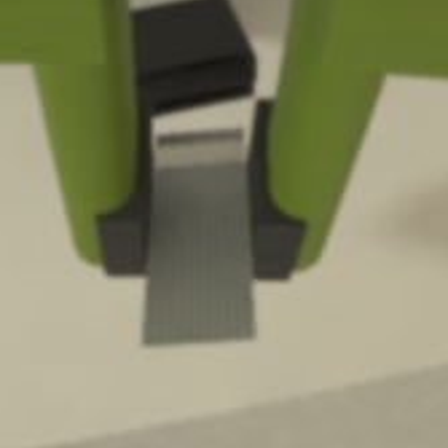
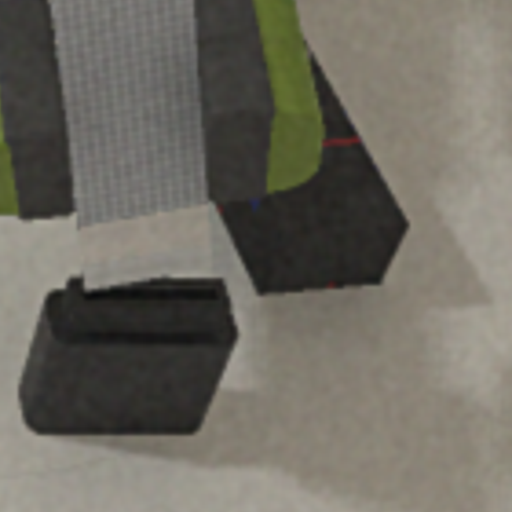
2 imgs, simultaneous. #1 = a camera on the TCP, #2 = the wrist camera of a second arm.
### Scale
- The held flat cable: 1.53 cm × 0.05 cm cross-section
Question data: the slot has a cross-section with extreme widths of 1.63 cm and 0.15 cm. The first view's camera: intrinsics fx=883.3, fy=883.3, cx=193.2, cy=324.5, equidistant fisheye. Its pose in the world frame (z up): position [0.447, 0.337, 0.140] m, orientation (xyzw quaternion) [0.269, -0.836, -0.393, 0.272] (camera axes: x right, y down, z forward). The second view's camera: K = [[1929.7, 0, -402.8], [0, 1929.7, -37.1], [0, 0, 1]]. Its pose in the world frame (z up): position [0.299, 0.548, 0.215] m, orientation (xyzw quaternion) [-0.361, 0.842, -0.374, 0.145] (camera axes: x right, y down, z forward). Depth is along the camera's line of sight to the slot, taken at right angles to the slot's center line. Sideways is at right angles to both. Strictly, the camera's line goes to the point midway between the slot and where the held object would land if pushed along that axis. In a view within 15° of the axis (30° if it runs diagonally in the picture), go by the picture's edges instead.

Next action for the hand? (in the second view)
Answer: Swing the held flat cable's tail end 17 degrees right and 4 degrees to the near side, pivoting on its leading end. Shift the held flat cable 0.7 mm right and 3.1 mm to the far side. Then slide it straight in.

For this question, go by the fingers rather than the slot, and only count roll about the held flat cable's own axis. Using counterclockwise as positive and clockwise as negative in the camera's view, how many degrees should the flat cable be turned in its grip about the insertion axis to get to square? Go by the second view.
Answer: -8°

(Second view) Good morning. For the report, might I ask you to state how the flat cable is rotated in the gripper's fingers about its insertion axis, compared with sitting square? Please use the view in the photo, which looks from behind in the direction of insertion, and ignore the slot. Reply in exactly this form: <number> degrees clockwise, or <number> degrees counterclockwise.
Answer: 8 degrees counterclockwise

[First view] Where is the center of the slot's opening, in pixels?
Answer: (202, 97)

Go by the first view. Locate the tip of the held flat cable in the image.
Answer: (200, 132)

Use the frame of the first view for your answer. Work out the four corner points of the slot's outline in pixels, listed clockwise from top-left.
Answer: (156, 104), (246, 85), (246, 91), (157, 110)

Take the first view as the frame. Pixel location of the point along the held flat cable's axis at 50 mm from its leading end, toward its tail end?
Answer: (198, 341)

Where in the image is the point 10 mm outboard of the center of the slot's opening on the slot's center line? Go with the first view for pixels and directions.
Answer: (216, 135)

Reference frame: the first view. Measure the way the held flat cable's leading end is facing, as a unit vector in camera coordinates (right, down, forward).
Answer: [0.01, -0.72, 0.70]

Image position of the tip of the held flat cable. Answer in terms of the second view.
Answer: (148, 277)

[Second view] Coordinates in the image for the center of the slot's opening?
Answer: (149, 292)

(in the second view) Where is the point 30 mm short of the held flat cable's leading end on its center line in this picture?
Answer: (129, 79)

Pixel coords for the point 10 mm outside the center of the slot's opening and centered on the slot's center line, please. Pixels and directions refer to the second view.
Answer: (167, 241)

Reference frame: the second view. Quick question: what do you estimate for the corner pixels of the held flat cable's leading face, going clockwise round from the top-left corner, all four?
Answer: (85, 287), (209, 265), (211, 268), (86, 290)

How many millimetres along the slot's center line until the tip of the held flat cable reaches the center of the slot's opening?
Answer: 6.0 mm

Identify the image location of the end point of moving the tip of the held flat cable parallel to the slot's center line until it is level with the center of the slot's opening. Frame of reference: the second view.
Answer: (137, 308)

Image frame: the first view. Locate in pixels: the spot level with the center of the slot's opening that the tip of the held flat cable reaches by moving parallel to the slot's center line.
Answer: (191, 110)

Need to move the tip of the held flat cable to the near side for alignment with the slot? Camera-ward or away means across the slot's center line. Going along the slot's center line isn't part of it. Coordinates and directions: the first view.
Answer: yes

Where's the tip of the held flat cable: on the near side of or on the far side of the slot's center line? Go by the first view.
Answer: far side
